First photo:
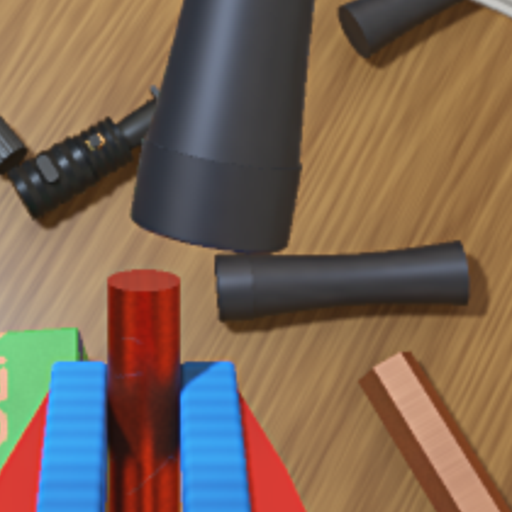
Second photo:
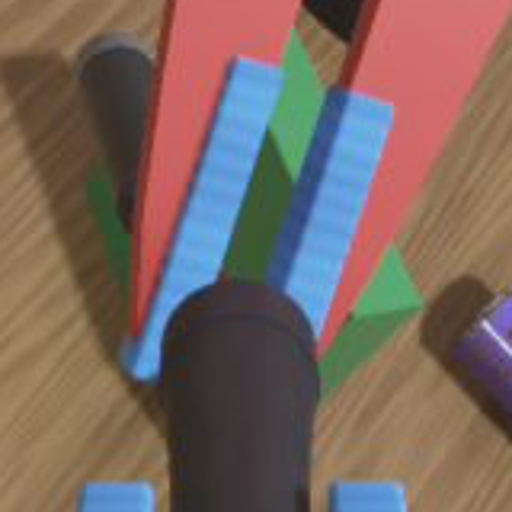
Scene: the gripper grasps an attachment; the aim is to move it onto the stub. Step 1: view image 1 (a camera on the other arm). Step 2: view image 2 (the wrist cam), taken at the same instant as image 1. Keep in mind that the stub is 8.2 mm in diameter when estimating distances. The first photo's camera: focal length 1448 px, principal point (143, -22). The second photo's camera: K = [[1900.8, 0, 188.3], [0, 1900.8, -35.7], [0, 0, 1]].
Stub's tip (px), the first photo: (143, 280)
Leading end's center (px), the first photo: (208, 232)
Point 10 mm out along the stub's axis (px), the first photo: (143, 192)
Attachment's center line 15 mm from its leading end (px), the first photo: (233, 90)
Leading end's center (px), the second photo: (238, 348)
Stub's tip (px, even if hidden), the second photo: (244, 411)
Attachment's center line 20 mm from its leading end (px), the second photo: (239, 447)
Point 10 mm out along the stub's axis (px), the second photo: (261, 457)
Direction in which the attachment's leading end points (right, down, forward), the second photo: [0.02, -0.28, 0.96]
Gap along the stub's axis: 8.5 mm
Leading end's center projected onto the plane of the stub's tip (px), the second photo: (223, 312)
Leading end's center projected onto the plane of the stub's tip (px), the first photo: (208, 311)
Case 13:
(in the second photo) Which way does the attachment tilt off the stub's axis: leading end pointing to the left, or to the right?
Right
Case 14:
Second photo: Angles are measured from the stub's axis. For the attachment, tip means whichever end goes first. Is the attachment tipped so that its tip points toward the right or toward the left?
Its tip points toward the right.
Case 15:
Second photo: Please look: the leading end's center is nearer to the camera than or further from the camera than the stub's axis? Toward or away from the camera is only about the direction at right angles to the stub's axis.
Nearer
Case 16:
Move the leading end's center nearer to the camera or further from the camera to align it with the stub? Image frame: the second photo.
Further
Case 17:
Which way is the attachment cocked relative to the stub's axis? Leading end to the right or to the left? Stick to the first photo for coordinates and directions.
Left
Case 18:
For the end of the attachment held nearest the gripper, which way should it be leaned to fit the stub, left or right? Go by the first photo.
left
